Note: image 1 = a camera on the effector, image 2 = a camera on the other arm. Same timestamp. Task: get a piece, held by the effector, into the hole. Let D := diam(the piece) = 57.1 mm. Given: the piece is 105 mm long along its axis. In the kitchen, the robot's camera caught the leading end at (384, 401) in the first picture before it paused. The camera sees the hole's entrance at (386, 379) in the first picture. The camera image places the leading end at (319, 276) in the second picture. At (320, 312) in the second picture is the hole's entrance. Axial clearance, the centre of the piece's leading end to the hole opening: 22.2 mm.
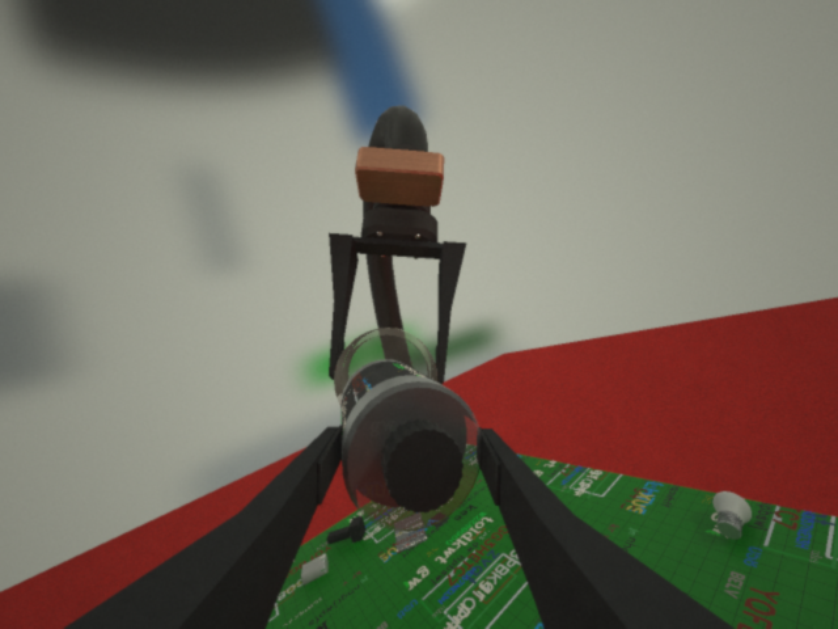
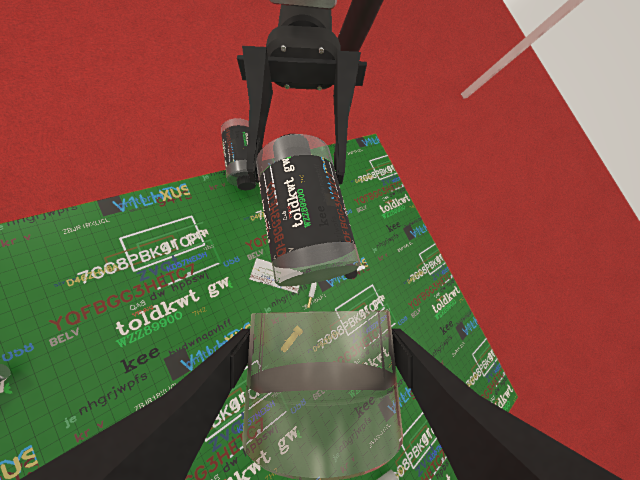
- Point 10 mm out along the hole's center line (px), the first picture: (385, 381)
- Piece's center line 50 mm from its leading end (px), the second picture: (304, 208)
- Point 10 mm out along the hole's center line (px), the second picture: (320, 294)
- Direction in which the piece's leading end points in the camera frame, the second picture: [0.22, 0.93, -0.31]
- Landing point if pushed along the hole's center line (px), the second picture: (319, 312)
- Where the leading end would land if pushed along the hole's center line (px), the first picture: (386, 394)
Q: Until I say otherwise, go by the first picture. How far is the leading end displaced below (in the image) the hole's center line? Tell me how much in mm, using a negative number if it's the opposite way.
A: 11.1
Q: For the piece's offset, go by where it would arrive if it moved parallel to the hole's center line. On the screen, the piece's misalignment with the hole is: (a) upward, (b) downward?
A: (b) downward
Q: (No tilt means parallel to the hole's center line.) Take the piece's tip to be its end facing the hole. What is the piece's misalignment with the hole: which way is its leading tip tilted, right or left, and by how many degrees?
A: Left, 11.3 degrees
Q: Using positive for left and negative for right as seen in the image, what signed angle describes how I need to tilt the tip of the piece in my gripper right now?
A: -11.3°
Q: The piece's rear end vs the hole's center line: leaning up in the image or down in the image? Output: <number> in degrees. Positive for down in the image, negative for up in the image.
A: 0.2
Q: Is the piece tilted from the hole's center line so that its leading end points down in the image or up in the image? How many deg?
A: Up, 0.2°
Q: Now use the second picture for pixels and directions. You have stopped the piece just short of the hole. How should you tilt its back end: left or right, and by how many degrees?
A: Right, 11.3°
